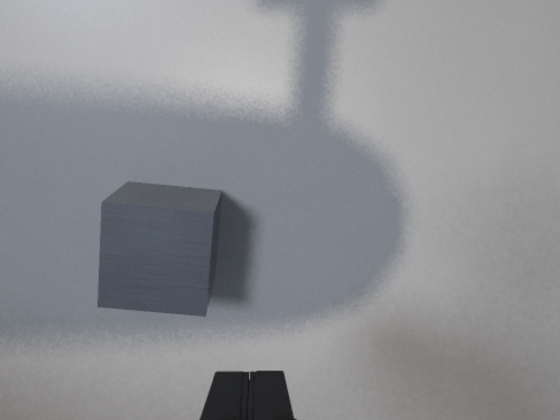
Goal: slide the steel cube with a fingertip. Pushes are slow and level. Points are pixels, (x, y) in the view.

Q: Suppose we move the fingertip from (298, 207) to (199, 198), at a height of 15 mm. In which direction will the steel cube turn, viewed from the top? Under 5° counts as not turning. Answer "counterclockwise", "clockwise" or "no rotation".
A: counterclockwise
